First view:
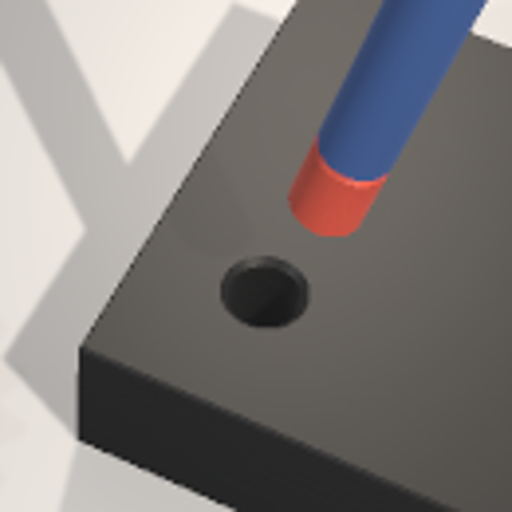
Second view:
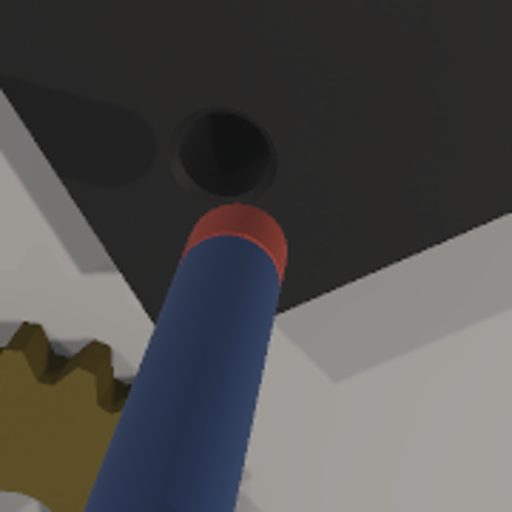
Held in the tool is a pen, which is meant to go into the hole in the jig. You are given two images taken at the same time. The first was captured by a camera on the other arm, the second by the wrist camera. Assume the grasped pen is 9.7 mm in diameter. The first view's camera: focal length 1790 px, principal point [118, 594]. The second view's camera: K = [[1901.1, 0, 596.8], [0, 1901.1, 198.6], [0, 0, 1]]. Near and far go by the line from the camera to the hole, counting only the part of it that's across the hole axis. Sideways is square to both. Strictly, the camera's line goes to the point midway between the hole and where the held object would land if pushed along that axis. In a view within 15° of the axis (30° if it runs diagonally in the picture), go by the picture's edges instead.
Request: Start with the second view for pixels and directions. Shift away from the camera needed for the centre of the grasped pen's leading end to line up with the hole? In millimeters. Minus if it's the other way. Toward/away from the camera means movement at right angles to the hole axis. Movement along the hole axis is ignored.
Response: 3.9
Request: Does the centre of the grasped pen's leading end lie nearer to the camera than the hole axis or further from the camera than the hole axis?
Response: nearer
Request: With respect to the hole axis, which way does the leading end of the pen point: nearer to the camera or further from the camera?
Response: further
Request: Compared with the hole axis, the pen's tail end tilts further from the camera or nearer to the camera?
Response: nearer
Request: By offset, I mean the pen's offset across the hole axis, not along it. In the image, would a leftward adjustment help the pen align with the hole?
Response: Yes
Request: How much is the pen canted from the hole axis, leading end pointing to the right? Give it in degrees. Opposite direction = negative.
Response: -2.6
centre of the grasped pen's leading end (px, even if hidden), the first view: [323, 209]
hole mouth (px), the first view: [264, 292]
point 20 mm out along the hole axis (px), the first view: [280, 197]
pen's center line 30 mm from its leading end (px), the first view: [413, 40]
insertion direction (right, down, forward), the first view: [-0.02, 0.45, 0.89]
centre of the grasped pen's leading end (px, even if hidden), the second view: [238, 248]
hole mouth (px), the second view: [222, 158]
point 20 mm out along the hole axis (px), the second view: [179, 233]
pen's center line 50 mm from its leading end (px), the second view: [181, 442]
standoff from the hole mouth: 24.3 mm
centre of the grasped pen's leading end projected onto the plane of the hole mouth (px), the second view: [284, 154]
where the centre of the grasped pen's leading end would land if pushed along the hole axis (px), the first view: [300, 324]
